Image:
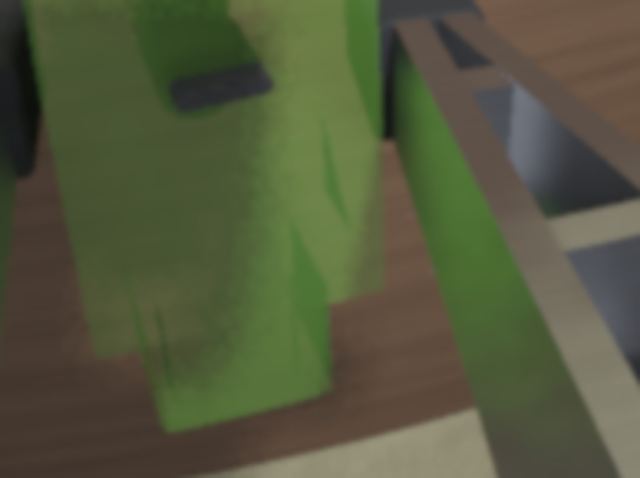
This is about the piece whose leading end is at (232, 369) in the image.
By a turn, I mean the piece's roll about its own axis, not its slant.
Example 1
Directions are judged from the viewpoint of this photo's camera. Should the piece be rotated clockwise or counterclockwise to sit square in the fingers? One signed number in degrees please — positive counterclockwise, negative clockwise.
-10
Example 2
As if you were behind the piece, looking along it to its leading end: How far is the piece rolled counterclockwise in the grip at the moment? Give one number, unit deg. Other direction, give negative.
10
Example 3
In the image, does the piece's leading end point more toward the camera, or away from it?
Away
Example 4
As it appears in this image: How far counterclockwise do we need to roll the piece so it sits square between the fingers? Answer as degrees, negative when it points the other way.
-10
